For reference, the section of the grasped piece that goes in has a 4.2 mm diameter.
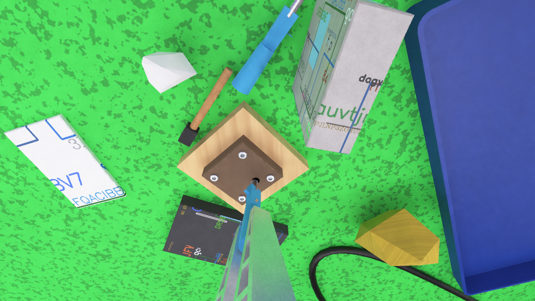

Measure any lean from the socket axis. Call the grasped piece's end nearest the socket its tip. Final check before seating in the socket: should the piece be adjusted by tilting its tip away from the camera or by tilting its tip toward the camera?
It should be adjusted by tilting its tip 10° toward the camera.
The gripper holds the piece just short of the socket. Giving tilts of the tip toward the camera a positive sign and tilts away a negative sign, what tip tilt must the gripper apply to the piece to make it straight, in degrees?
+10°
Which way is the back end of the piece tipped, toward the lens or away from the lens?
Toward the lens
